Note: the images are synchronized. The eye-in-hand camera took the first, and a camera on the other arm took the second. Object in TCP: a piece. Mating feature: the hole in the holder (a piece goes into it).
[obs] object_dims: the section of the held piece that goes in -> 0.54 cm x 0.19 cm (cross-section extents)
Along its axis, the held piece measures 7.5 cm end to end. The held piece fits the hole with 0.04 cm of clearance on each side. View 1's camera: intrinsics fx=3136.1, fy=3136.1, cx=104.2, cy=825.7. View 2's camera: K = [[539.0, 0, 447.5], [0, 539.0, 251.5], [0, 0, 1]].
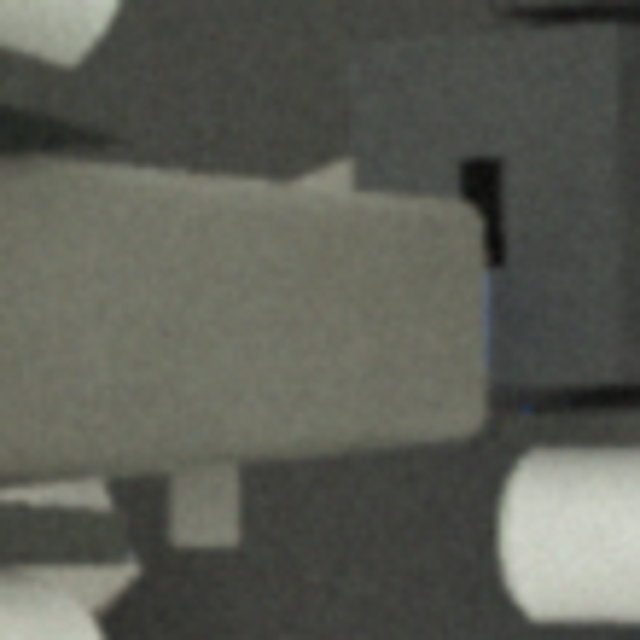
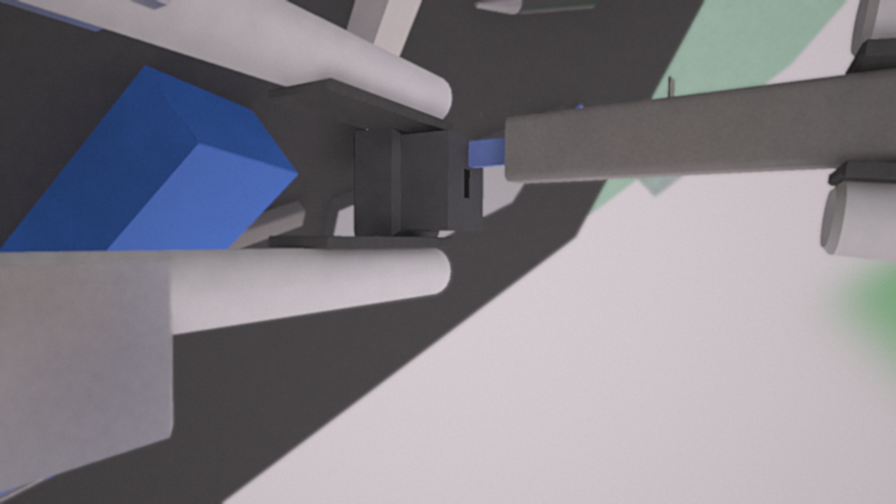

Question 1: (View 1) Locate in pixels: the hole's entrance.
[482, 212]

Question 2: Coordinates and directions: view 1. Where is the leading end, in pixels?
[473, 322]

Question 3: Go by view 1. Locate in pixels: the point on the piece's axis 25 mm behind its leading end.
[320, 323]

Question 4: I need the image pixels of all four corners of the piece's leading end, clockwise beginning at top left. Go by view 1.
[456, 275], [488, 273], [490, 369], [458, 370]

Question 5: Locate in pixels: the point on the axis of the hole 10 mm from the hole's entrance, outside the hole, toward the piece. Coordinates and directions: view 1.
[408, 210]

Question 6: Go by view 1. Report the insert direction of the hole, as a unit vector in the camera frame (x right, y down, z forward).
[0.51, -0.15, 0.85]

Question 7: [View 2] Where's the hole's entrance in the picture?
[466, 183]

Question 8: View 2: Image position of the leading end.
[470, 154]

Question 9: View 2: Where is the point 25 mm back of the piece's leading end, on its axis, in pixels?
[582, 145]

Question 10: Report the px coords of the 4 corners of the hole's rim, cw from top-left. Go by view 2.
[464, 168], [469, 170], [469, 198], [463, 197]

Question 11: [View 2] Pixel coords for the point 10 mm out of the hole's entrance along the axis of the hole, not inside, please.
[509, 181]

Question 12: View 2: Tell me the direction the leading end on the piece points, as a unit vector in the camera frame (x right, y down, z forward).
[-0.82, -0.03, 0.58]

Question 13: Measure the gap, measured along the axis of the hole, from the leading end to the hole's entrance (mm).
0.7 mm

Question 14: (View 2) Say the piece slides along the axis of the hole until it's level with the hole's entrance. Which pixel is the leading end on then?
[467, 155]

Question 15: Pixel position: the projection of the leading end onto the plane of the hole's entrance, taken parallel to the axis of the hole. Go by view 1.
[478, 321]

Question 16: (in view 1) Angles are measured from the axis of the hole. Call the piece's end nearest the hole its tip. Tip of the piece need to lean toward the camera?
Yes

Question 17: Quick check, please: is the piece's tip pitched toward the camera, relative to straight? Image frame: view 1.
No

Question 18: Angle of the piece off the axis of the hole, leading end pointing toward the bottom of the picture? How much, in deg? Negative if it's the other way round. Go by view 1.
+1
